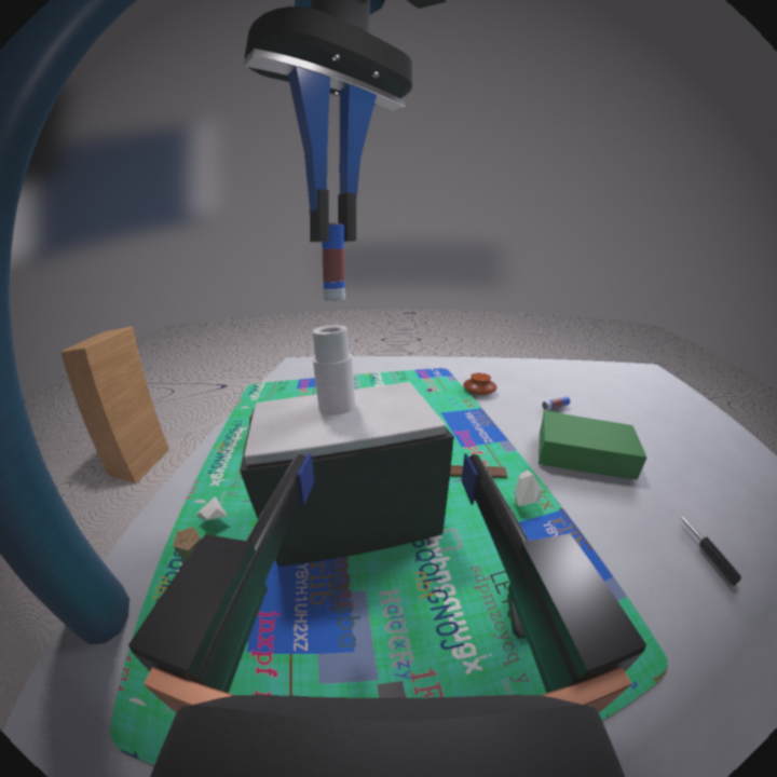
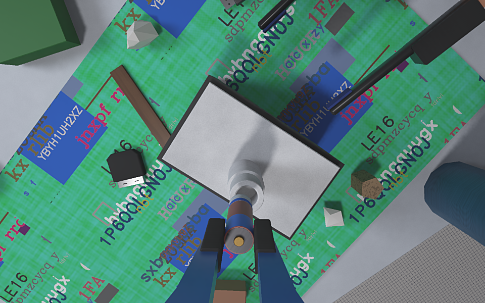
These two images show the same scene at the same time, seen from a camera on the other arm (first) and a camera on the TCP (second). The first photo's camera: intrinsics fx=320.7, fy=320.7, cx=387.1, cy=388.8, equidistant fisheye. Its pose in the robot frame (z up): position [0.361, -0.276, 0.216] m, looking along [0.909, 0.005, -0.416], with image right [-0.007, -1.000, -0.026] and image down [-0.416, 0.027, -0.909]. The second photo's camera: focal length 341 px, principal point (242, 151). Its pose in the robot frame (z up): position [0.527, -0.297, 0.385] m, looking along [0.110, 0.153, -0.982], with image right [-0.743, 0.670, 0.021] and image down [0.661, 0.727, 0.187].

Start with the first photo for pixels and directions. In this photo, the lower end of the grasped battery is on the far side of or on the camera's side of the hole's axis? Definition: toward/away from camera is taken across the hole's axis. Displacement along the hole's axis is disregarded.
Far side

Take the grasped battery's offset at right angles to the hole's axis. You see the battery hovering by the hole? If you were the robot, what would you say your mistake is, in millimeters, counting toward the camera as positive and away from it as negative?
-1.3 mm

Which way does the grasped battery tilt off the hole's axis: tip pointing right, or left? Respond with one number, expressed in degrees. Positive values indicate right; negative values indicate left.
-2

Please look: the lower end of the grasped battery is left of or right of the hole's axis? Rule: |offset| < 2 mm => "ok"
Right

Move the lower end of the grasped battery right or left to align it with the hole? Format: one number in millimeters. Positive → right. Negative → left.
-4.6
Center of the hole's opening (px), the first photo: (329, 329)
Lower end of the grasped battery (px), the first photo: (334, 299)
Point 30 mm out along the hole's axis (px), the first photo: (326, 285)
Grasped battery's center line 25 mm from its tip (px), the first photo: (333, 262)
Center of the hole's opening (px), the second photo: (246, 197)
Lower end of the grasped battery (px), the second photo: (240, 204)
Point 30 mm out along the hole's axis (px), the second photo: (248, 213)
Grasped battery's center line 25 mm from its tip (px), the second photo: (239, 220)
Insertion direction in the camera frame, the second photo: [-0.02, -0.19, 0.98]
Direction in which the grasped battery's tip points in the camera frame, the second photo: [0.01, -0.18, 0.98]
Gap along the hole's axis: 19.7 mm
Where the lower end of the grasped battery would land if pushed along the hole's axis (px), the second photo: (240, 194)
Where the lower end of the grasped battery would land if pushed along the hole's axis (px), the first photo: (336, 328)

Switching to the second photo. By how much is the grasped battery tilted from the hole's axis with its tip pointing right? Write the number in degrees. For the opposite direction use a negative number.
+2

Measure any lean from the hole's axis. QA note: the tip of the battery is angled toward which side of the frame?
Right

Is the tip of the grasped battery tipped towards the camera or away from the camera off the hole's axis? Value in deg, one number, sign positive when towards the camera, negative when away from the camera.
0
